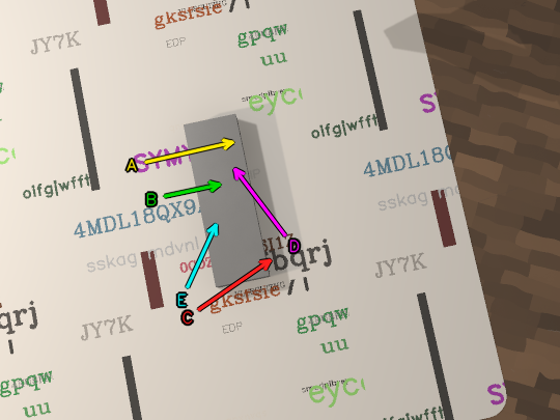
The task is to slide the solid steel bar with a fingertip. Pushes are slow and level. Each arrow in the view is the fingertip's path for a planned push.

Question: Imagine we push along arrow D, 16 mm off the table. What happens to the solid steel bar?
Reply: It slides, and turns counterclockwise by about 10° (seen from above).
